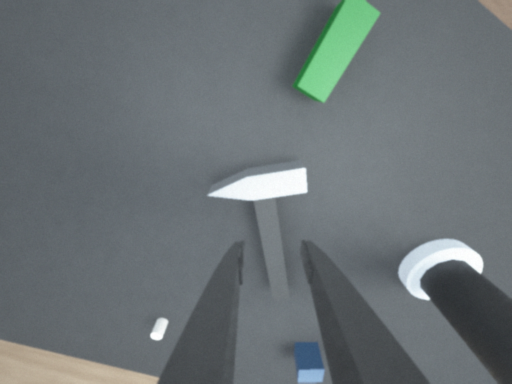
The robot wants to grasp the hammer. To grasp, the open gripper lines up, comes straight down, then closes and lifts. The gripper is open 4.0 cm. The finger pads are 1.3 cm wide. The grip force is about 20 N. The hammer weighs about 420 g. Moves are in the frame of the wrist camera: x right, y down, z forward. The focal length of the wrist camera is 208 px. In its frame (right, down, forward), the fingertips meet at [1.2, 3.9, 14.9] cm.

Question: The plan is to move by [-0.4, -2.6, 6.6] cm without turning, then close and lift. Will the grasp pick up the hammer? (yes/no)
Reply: no

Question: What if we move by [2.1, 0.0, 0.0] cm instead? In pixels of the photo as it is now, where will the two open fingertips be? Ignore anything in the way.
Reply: [274, 247] and [330, 246]
